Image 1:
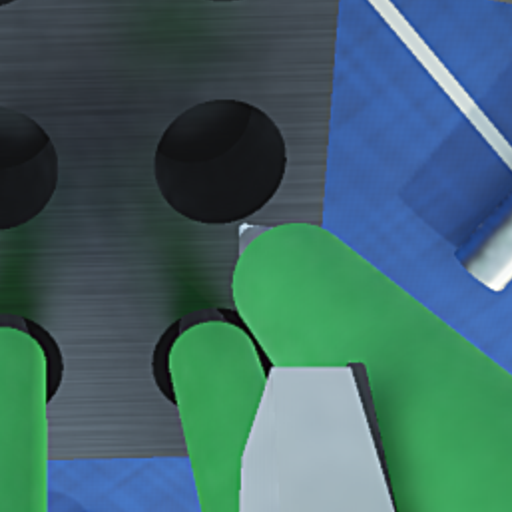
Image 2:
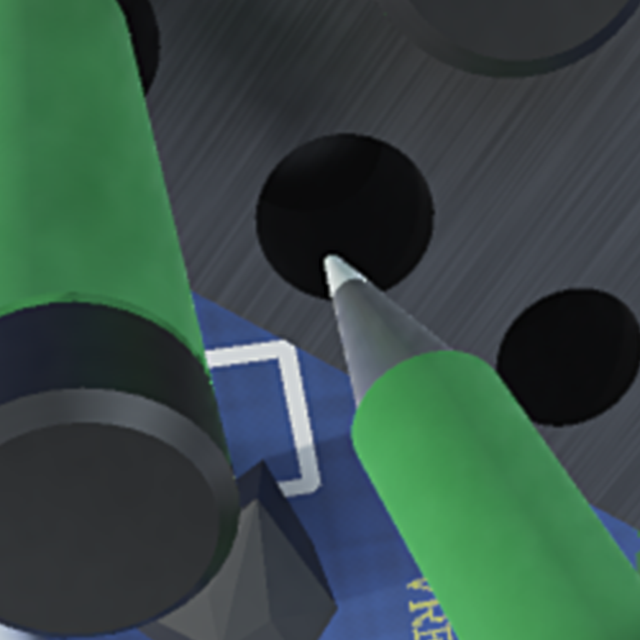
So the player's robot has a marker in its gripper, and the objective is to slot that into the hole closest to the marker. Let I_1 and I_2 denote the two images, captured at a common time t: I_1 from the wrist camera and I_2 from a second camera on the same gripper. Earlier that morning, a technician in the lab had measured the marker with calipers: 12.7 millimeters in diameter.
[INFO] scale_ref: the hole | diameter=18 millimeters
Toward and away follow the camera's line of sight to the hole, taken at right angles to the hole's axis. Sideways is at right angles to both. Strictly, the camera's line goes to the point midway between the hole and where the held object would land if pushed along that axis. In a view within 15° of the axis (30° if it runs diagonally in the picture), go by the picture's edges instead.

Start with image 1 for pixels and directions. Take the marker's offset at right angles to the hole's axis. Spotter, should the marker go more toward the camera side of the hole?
Yes
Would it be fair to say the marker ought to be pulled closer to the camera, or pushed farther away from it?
pulled
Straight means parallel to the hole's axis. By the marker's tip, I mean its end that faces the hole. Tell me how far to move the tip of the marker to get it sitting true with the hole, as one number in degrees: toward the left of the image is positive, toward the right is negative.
-5°
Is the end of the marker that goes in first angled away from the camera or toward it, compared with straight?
away
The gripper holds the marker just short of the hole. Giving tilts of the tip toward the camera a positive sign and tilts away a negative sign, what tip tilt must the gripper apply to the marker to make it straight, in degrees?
+9°
